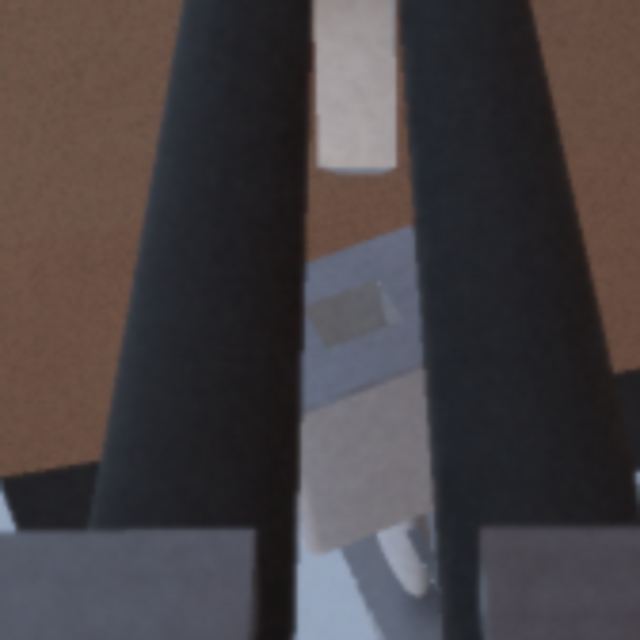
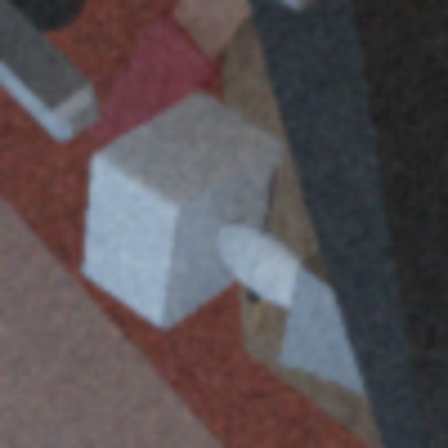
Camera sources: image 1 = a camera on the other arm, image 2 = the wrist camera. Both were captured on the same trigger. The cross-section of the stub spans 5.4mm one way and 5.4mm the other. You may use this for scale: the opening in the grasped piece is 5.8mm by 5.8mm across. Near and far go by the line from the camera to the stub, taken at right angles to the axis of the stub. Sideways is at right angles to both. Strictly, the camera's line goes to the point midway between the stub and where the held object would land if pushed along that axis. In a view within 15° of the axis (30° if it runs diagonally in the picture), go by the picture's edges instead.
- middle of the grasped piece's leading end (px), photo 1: (352, 313)
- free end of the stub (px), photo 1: (358, 160)
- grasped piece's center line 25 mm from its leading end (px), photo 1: (418, 602)
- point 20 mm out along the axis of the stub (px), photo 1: (363, 405)
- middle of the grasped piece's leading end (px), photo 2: (142, 182)
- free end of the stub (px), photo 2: (82, 119)
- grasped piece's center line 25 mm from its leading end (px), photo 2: (330, 307)
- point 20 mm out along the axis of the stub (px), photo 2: (200, 236)
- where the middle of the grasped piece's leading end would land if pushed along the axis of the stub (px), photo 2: (75, 115)
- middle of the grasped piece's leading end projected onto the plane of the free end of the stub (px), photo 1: (349, 169)

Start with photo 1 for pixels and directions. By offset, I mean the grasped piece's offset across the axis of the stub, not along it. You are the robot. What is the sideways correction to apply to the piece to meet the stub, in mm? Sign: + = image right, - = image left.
+0.7 mm

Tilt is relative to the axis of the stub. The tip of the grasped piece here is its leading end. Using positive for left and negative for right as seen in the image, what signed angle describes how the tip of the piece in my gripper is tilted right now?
10°

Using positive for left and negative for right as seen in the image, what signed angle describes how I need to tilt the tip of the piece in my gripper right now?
-10°

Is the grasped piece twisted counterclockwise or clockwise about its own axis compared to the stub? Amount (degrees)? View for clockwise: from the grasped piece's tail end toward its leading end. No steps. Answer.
clockwise, 21 degrees

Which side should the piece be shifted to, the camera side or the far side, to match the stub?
The far side, 1.2 mm.
